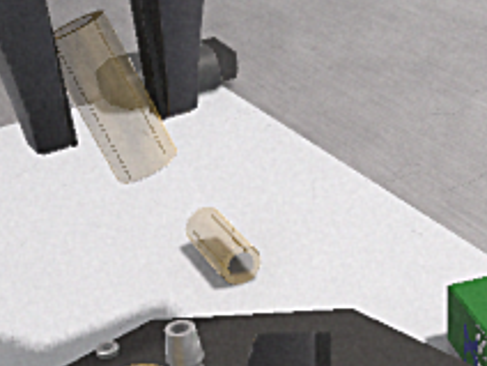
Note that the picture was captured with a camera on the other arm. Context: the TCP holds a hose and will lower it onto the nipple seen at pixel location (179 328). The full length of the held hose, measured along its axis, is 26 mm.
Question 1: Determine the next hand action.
Swing the hose's tail end 17.7° right and 6.6° towards the camera, pivoting on its leading end. Move the hose 6.3 mm towards the camera. Then guide it straight on.
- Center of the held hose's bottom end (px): (148, 166)
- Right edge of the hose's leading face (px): (178, 151)
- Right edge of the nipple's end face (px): (194, 325)
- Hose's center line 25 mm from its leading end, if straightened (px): (121, 21)
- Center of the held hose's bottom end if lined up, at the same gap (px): (152, 181)
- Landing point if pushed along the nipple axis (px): (174, 310)
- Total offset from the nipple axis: 6.3 mm
